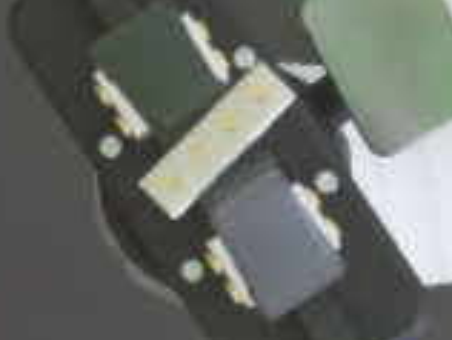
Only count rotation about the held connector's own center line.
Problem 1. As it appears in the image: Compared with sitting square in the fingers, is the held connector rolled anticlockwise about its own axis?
yes
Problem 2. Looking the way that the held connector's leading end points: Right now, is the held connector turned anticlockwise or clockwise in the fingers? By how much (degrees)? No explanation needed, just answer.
12° clockwise
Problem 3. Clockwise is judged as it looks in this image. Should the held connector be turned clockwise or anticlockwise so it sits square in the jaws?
clockwise
